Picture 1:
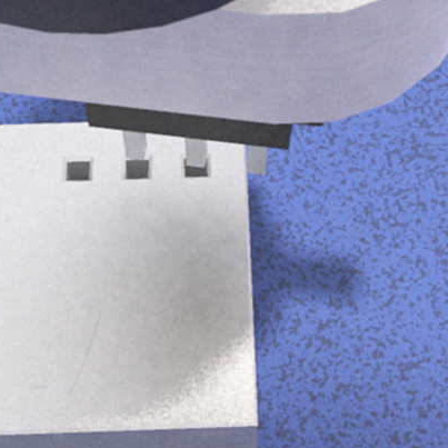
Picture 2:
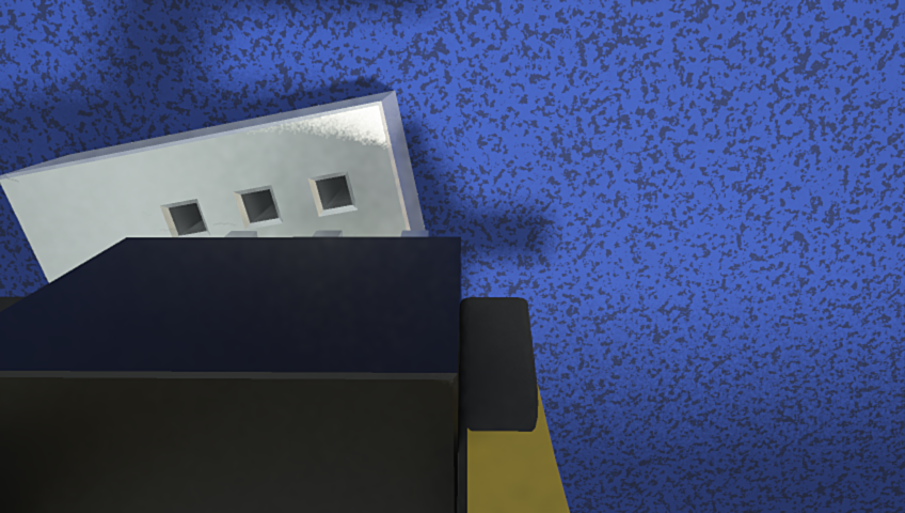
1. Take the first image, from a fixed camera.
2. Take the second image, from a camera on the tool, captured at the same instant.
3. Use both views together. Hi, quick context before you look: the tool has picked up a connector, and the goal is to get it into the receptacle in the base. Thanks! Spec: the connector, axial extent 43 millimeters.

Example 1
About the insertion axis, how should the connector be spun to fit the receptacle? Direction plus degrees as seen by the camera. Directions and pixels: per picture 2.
CCW 10°
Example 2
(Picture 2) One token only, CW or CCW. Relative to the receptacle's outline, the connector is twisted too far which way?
CW
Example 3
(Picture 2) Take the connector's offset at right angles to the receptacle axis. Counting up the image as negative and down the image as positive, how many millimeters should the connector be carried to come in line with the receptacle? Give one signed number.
-2 mm
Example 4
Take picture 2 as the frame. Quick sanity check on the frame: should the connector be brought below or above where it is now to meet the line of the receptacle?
Above
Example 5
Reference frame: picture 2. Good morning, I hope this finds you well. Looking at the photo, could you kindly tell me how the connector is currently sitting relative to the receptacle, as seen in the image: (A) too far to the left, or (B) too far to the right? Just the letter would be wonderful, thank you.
B
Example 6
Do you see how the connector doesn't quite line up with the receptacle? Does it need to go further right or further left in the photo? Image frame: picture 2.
It needs to go further left.
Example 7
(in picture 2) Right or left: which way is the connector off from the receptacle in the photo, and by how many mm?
Right, 13 mm
